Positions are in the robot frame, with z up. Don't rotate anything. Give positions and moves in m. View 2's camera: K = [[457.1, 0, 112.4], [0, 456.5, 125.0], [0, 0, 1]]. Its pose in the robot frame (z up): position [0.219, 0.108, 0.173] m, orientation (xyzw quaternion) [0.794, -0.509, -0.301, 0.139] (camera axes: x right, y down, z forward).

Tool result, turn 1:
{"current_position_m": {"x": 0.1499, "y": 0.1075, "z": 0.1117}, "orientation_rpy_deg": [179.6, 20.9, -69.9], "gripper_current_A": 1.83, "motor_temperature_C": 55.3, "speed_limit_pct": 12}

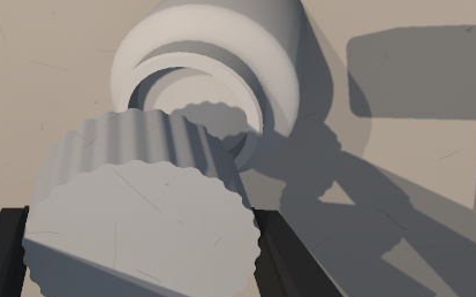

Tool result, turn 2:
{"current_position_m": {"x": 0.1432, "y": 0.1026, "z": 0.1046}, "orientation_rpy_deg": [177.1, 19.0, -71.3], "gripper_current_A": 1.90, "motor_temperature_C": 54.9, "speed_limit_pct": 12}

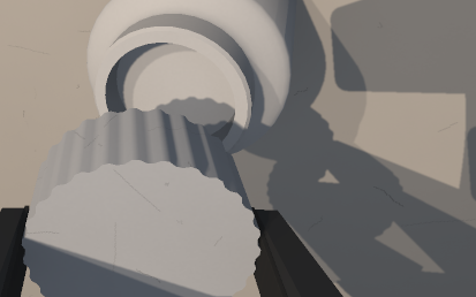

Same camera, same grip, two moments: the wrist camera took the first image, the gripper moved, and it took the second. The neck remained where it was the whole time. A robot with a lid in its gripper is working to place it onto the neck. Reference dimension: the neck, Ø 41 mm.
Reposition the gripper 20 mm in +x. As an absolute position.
{"x": 0.1632, "y": 0.1026, "z": 0.1046}
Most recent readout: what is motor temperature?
54.9 C
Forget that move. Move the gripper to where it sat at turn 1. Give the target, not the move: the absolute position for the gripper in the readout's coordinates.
{"x": 0.1499, "y": 0.1075, "z": 0.1117}
